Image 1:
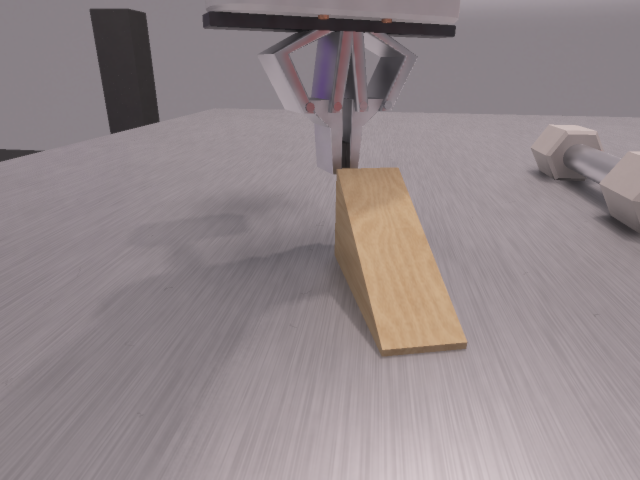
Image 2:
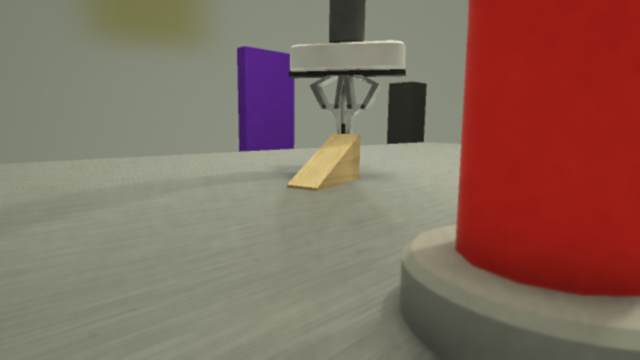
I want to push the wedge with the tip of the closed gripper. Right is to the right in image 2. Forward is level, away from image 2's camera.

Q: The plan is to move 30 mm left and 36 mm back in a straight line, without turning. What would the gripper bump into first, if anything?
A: The wedge
